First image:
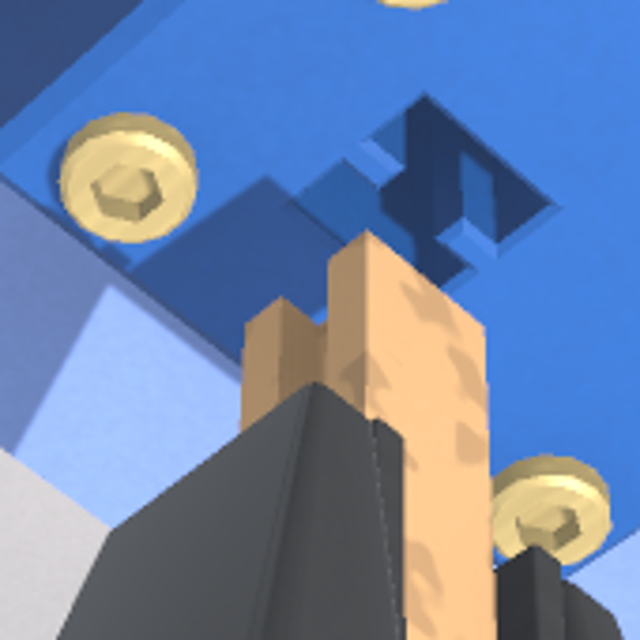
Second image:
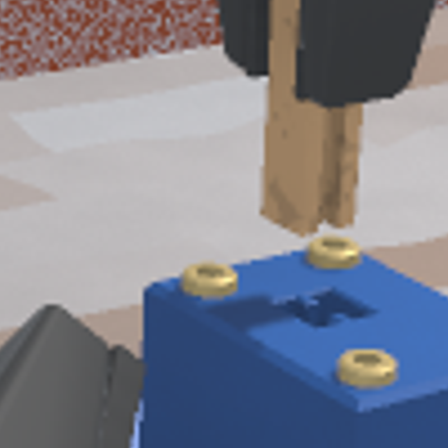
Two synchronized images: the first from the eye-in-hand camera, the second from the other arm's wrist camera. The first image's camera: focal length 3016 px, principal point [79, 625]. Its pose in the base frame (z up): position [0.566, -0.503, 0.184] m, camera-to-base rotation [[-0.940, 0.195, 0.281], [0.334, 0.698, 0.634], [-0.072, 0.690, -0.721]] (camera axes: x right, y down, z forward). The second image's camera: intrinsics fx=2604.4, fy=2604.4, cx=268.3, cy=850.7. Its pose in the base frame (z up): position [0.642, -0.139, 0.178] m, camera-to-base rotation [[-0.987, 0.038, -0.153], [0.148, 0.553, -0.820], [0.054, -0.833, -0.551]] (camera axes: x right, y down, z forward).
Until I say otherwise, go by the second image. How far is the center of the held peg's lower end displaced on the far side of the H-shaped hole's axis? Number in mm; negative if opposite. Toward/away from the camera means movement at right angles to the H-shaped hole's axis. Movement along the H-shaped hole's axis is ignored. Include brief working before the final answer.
The second image: tip at [307, 220], H-shaped hole at [323, 306]
The first image: tip at [364, 325], H-shaped hole at [420, 209]
Let g be the gap along the axis, d the offset away from the second image's camera, and s the offset to the right in the second image
s ≈ -2.6 mm
In the second image it looks 9.5 mm out along the axis: 0.93 g + 0.37 d = 9.5
In the first image it looks 5.2 mm out along the axis: 0.58 g - 0.81 d - 0.05 s = 5.2
Solving: g = 9.9 mm, d = 0.8 mm
Answer: 0.8
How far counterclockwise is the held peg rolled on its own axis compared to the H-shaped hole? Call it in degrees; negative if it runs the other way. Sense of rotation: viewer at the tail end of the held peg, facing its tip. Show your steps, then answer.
Across its tip, its midline runs from [280, 226] to [333, 215]
Matched to the H-shaped hole, that would run from [280, 226] to [333, 215]
So it's rolled about 0°
Answer: 0
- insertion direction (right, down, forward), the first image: [0.07, -0.69, 0.72]
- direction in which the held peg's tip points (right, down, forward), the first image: [0.07, -0.69, 0.72]
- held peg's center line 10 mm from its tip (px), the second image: [312, 134]
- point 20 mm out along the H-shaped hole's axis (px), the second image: [335, 137]
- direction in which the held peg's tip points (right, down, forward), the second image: [-0.05, 0.83, 0.55]
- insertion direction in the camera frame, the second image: [-0.05, 0.83, 0.55]
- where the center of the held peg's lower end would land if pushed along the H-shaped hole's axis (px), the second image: [302, 302]
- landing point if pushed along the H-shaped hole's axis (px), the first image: [365, 198]
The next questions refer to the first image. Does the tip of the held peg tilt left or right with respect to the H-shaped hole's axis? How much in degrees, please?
0°
